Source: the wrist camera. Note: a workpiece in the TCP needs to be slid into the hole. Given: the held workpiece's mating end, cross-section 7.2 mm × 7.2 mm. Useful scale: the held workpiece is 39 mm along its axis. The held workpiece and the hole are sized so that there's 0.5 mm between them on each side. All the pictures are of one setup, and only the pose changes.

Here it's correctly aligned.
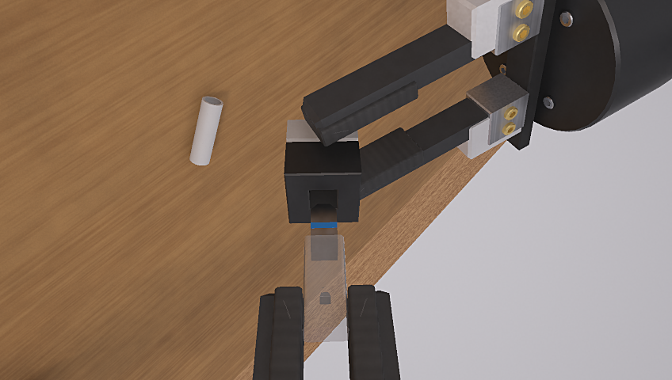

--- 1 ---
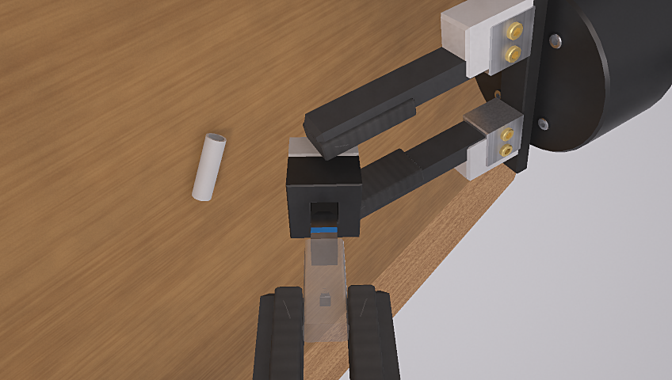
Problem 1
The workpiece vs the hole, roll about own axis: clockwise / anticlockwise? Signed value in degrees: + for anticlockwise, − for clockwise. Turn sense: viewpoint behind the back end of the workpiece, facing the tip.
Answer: 0
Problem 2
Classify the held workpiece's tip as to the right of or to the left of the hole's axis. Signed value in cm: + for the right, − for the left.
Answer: -0.03
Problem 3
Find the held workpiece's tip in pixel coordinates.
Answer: [323, 215]
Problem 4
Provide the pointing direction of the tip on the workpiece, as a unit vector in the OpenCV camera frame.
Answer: [-0.03, -0.65, 0.76]

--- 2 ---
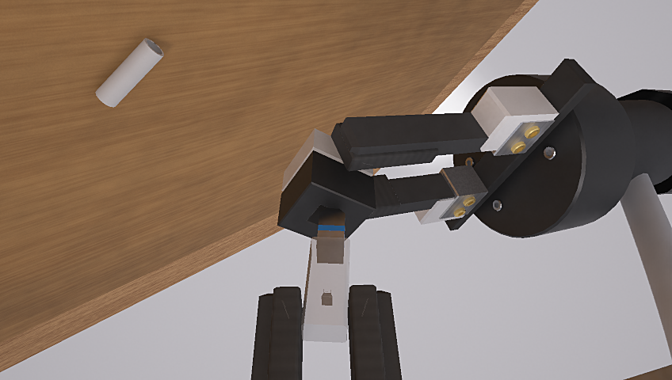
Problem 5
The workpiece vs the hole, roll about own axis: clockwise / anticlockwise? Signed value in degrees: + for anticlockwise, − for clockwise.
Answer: 31
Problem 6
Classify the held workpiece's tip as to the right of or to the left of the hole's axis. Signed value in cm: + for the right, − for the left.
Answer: 0.22
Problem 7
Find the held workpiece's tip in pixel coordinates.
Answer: [333, 212]
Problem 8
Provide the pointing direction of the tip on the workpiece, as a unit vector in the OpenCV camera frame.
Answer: [0.05, -0.68, 0.73]
